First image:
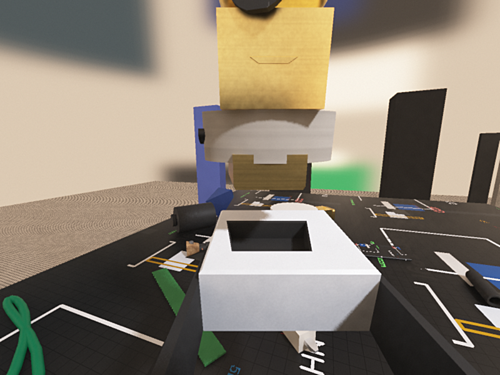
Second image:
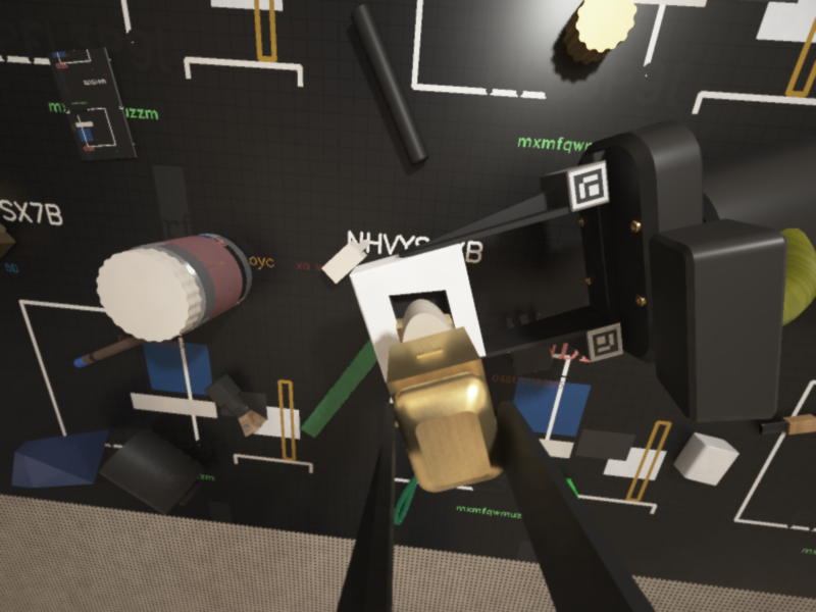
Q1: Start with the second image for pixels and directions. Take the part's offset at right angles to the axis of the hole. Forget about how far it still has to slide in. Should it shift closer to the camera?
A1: Yes
